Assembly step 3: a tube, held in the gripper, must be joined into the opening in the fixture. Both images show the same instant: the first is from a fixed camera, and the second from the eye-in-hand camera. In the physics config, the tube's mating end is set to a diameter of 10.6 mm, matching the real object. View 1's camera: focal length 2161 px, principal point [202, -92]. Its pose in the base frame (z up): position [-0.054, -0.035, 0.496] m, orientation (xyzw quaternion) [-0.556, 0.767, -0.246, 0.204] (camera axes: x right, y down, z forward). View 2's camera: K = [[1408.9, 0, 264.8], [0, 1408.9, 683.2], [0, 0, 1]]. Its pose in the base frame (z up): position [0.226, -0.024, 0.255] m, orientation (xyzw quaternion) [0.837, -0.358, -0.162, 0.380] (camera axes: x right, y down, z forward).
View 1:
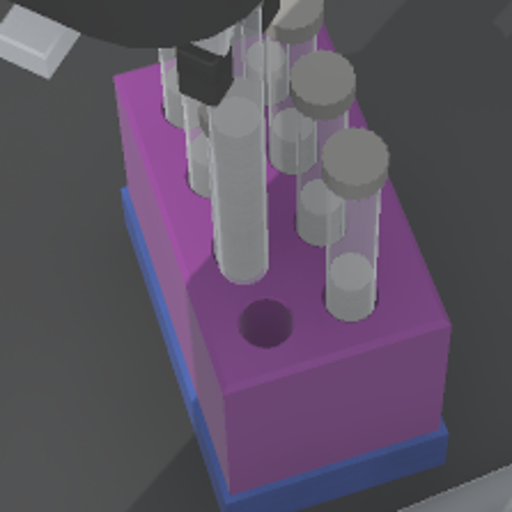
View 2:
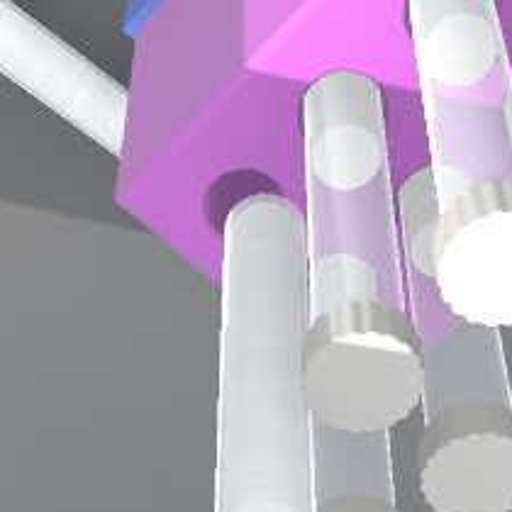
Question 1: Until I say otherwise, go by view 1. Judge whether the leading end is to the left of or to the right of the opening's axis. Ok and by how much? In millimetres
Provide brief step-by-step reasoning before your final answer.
Leading end at [243, 264], opening at [266, 322]
Gap along the axis ≈ 15.7 mm
Pushed straight in, it lands at [245, 299]
Its miss has a component of 19.6 px to the left
Scale that way ≈ 4.64 px/mm
Offset = 19.6 / 4.64 = 4.2 mm
Answer: 4.2 mm left
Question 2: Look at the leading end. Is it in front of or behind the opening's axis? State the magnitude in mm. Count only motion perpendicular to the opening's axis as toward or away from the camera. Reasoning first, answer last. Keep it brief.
View 1: leading end at [243, 264], opening at [266, 322]
View 2: leading end at [265, 227], opening at [245, 208]
Let g be the gap along the axis, d the offset away from view 1's camera, and s the offset to the right in view 1
s ≈ -4.2 mm
In view 1 it looks 12.0 mm out along the axis: 0.44 g + 0.9 d + 0.01 s = 12.0
In view 2 it looks 2.3 mm out along the axis: 0.5 g - 0.45 d + 0.73 s = 2.3
Solving: g = 15.8 mm, d = 5.6 mm
Answer: 5.6 mm behind
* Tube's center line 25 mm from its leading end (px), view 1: [241, 205]
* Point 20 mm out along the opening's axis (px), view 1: [264, 278]
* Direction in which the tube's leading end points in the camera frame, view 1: [0.04, 0.61, 0.80]
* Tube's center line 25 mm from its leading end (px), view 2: [265, 340]
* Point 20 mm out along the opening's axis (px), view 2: [244, 288]
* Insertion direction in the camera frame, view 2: [0.00, -0.75, 0.66]
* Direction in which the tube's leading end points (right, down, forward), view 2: [0.00, -0.75, 0.66]
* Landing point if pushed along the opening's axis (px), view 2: [265, 165]
